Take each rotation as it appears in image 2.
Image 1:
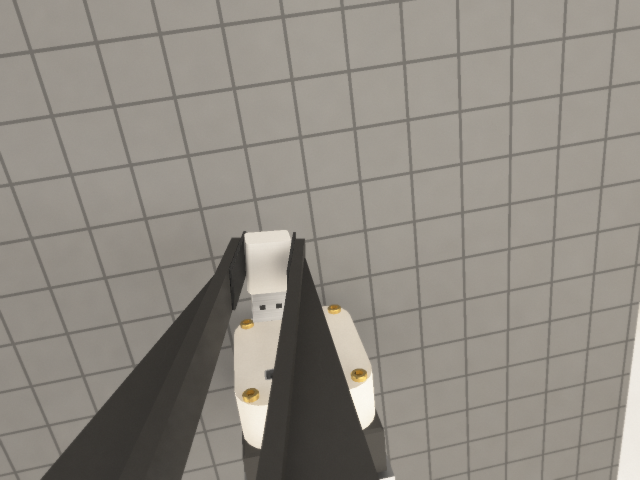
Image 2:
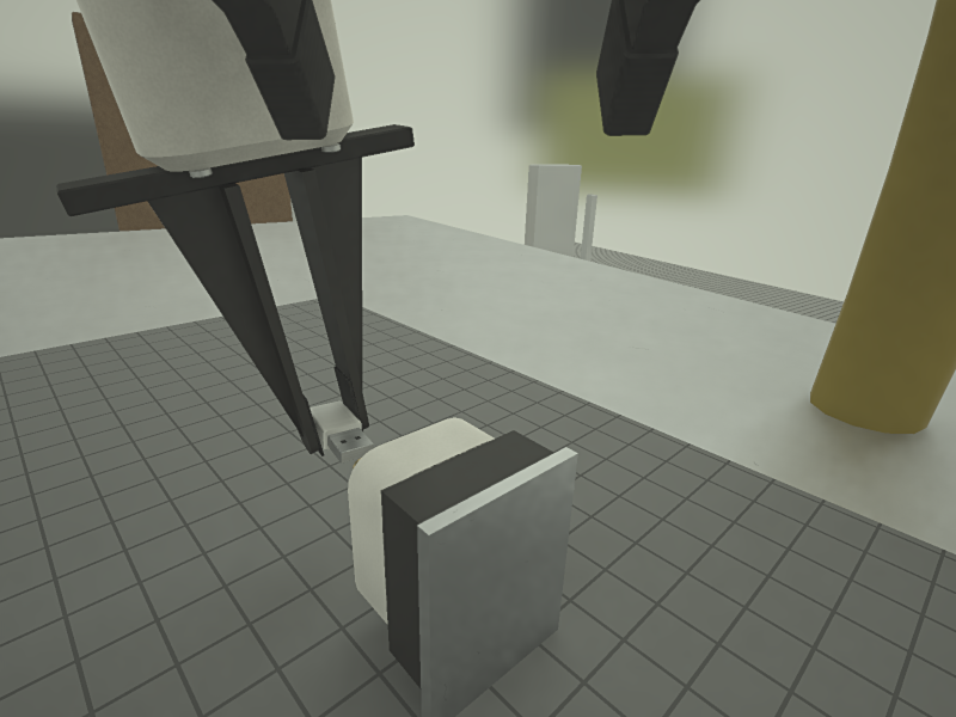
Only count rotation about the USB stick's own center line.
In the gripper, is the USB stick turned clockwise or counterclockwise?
Clockwise

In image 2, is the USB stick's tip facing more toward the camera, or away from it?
Toward

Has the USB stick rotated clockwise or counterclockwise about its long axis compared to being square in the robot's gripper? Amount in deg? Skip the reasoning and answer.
Clockwise, 13 degrees
